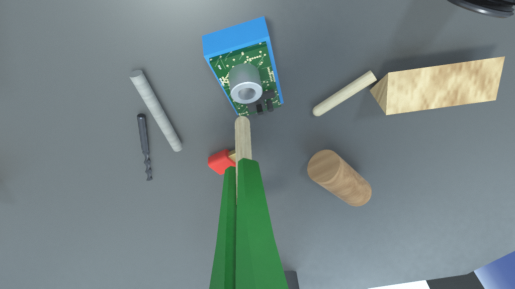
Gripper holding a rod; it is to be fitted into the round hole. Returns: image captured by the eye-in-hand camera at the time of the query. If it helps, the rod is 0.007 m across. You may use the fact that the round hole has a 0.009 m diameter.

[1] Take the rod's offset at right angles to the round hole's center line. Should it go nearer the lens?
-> Yes
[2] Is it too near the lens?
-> No
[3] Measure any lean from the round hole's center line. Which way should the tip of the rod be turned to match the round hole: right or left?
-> Left
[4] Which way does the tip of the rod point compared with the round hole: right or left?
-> Right
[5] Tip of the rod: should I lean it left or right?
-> Left.
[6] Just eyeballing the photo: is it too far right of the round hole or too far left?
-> It's too far left.
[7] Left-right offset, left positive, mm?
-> 4.0 mm
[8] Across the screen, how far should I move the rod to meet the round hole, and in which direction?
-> 4.0 mm to the right
